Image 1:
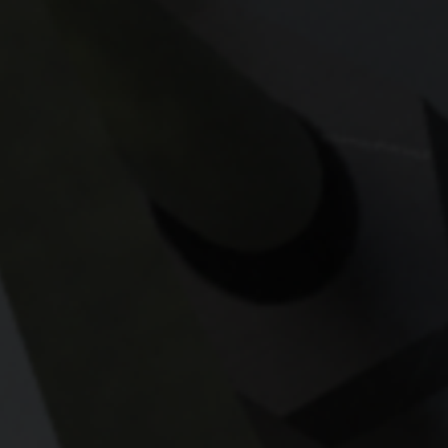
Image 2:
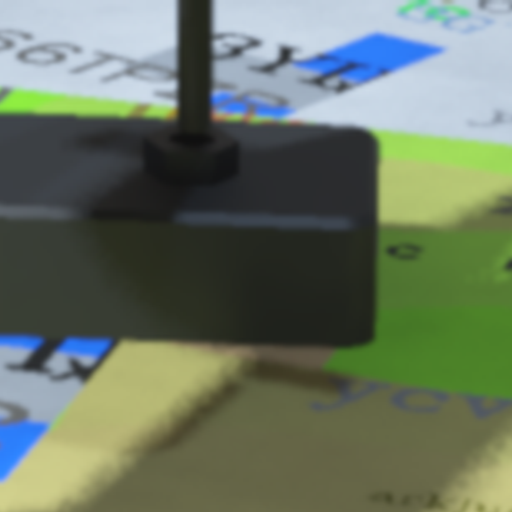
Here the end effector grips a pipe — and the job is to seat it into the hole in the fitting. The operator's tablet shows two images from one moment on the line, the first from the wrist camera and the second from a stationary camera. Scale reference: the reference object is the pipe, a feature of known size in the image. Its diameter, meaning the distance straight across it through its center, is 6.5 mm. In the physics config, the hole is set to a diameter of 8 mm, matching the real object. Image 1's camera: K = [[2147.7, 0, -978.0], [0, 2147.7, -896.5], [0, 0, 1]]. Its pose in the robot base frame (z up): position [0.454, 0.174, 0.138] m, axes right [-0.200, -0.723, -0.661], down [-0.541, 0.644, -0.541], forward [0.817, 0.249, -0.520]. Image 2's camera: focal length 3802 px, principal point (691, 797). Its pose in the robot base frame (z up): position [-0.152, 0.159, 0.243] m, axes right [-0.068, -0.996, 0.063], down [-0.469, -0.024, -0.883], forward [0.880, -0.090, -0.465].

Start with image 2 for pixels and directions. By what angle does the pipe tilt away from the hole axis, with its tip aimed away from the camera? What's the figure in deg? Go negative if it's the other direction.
0
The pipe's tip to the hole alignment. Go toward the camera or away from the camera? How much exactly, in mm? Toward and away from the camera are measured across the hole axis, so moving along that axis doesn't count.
Toward, 0.5 mm
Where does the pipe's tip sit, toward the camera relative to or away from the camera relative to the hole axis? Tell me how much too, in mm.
Away, 0.5 mm
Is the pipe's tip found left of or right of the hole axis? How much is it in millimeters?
Right, 0.6 mm
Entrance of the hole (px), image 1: (250, 196)
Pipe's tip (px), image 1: (237, 166)
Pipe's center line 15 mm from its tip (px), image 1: (96, 58)
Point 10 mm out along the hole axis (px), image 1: (161, 128)
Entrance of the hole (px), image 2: (191, 138)
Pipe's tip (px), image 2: (194, 127)
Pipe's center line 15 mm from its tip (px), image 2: (194, 43)
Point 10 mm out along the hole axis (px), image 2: (191, 83)
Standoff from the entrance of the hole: 2.0 mm
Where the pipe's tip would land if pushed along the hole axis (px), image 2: (194, 137)
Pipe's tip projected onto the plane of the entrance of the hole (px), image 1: (253, 179)
